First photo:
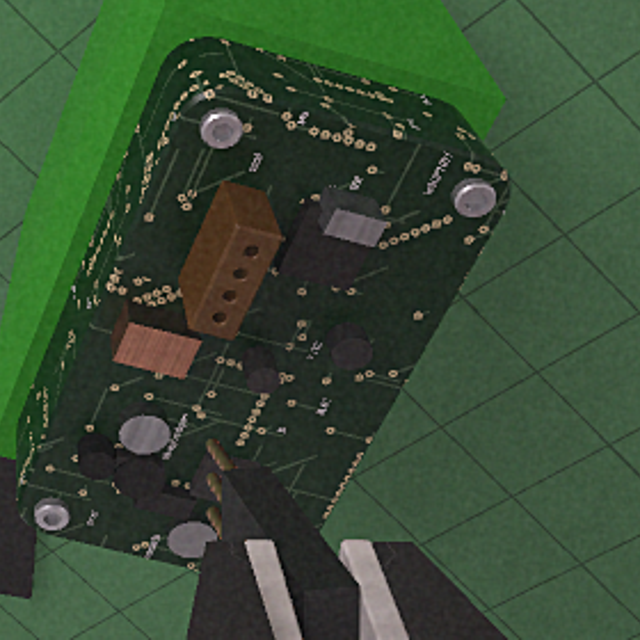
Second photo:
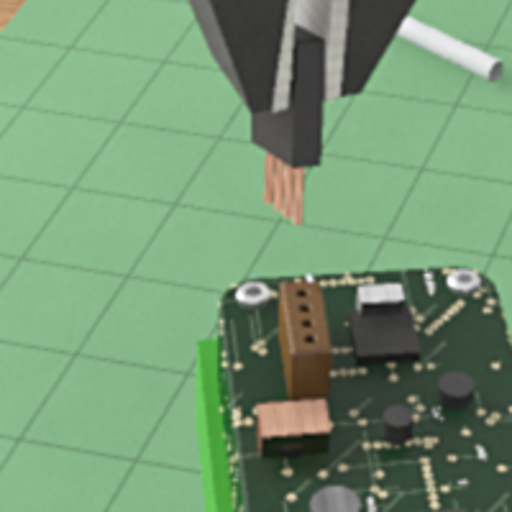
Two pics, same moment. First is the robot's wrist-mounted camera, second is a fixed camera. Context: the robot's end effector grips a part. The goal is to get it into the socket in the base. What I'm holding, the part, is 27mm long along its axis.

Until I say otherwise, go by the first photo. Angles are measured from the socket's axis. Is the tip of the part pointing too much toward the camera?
No
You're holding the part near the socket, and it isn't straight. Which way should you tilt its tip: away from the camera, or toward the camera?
toward
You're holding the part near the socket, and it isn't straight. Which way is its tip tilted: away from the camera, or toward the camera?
away
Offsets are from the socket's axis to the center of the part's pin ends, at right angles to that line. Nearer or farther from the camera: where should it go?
nearer
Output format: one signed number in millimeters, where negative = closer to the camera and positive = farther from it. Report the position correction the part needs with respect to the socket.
-3
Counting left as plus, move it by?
-8 mm
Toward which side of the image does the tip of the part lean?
Left
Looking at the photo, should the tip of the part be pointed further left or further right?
It should be pointed further right.
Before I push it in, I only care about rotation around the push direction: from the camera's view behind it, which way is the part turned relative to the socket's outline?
Counterclockwise
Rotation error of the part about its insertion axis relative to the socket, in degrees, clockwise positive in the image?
-16
